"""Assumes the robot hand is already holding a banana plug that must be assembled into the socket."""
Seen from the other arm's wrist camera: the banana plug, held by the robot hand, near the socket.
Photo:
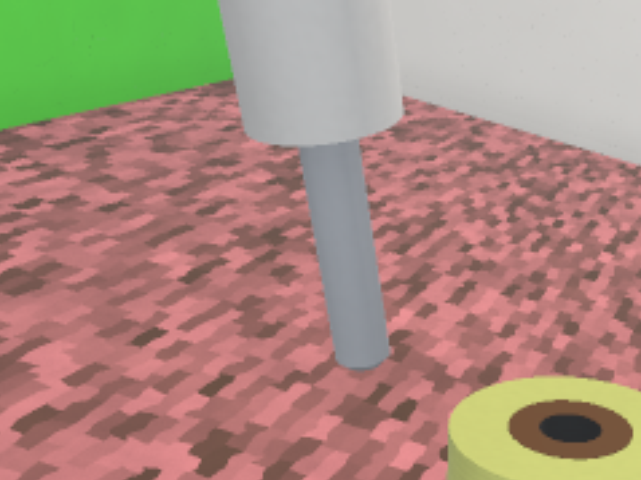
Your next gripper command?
Tilt the banana plug's back end 7° right and 4° farther from the camera, pivoting on its tip. Shift the banana plug 15.0 mm right and 6.0 mm closer to the camera. Then slide it straight in.
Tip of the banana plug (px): (364, 361)
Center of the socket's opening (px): (570, 428)
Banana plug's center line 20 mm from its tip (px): (319, 89)
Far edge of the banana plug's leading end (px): (365, 352)
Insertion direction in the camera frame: [-0.06, 0.88, 0.47]
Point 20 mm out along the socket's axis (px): (593, 145)
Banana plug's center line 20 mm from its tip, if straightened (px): (360, 83)
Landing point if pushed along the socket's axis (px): (364, 384)
